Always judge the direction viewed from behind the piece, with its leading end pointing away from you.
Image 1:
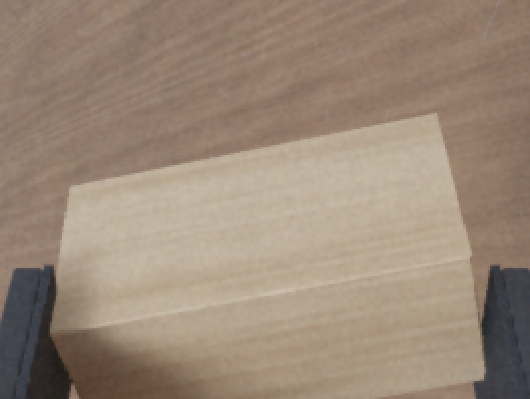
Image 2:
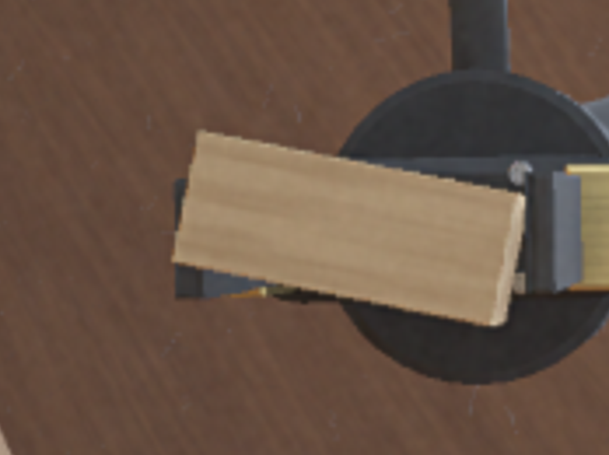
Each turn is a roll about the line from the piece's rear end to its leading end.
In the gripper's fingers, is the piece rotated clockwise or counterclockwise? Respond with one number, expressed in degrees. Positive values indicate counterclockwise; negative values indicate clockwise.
+12
